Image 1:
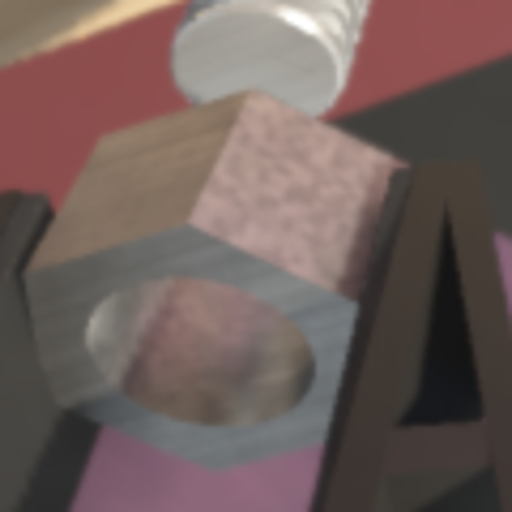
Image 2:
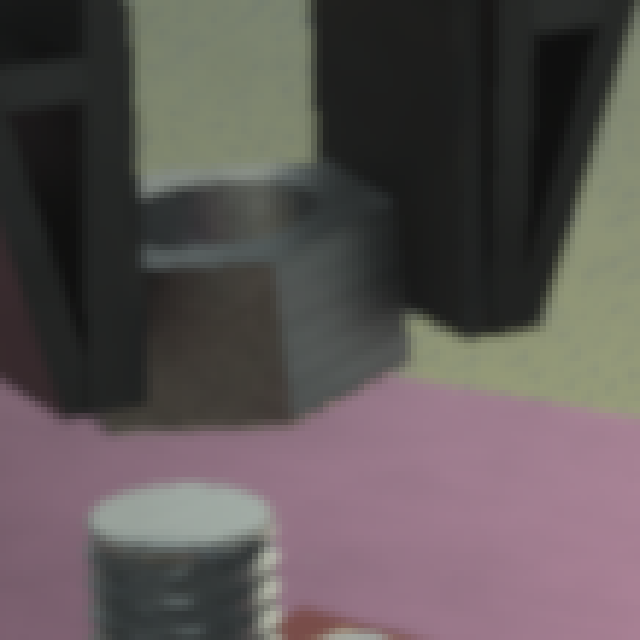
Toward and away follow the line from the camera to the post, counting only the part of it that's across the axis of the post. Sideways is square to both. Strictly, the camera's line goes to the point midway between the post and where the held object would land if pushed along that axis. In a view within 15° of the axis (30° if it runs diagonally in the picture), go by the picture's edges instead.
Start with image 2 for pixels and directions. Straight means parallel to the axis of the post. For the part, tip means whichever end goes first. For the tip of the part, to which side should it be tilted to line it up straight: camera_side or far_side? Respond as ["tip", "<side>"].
["tip", "camera_side"]
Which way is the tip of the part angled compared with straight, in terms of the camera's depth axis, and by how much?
Away from the camera, 2°
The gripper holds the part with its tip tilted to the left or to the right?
The tip is tilted to the right.
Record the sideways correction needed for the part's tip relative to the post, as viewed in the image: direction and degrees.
Left, 5°
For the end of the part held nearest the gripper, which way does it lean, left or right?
left
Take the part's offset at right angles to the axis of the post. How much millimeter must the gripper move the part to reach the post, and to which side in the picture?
3 mm to the left
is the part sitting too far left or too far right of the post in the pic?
too far right
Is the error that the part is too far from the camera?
No
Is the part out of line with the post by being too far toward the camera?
Yes
